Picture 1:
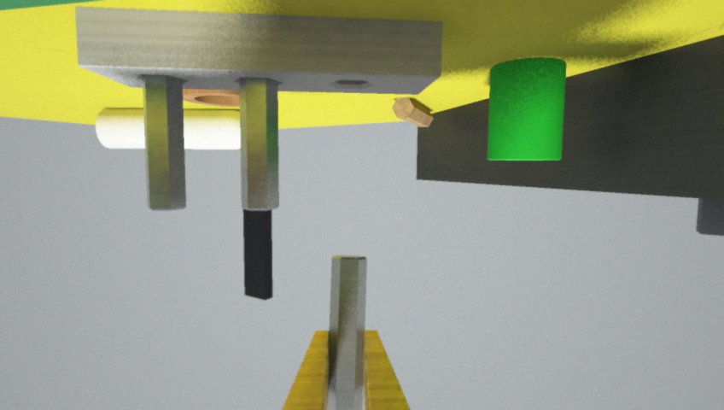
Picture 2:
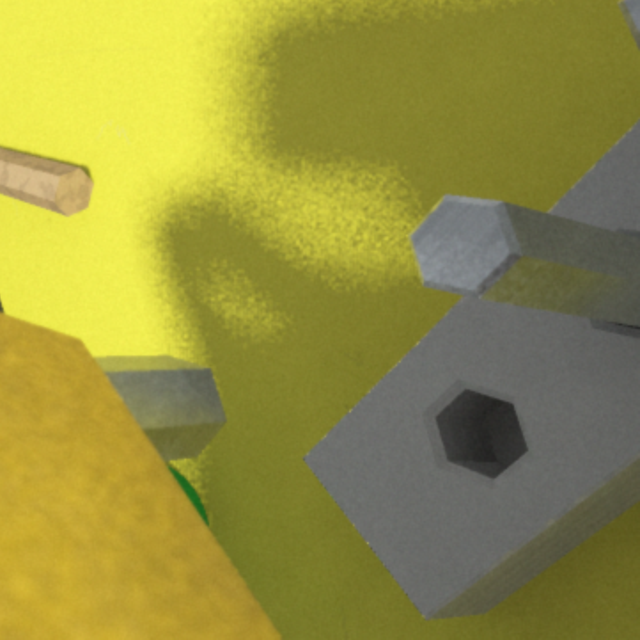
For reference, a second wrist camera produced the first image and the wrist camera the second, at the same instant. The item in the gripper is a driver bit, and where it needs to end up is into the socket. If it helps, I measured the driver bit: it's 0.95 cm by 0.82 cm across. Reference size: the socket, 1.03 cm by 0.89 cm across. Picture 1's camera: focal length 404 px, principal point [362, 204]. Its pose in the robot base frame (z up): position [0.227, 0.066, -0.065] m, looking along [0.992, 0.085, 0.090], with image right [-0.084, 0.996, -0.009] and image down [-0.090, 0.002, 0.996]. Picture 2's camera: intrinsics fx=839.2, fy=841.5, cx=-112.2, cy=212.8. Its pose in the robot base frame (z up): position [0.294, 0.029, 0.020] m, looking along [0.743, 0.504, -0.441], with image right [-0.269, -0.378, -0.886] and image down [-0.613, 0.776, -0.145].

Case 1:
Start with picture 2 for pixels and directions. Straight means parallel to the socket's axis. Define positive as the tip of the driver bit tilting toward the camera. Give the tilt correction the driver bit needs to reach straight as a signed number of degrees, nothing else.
7.0

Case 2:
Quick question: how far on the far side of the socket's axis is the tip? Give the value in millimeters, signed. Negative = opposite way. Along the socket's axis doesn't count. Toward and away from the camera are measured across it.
0.9

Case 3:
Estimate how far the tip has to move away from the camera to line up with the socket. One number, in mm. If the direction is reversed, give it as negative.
-0.9

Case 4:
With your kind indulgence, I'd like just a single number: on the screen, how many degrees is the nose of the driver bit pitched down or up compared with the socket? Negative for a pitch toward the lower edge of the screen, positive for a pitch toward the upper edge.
+4.7°

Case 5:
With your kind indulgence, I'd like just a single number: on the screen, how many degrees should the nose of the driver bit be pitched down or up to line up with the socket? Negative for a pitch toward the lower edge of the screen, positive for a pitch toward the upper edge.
-4.7°
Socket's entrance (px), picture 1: [351, 84]
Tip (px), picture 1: [349, 256]
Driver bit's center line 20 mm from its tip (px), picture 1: [347, 331]
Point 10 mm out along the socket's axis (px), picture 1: [351, 124]
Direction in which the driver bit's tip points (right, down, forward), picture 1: [0.03, -1.00, 0.06]
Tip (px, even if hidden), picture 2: [185, 404]
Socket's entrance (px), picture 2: [475, 432]
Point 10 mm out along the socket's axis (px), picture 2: [422, 430]
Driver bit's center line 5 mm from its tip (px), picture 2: [150, 407]
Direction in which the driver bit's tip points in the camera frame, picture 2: [0.82, 0.08, 0.56]
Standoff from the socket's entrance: 44.7 mm
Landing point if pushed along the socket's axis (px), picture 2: [465, 422]
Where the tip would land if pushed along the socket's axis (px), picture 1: [350, 85]

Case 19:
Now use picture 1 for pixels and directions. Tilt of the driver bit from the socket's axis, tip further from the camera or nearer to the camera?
Further

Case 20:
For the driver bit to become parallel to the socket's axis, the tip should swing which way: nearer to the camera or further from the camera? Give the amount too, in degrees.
8.3 deg nearer
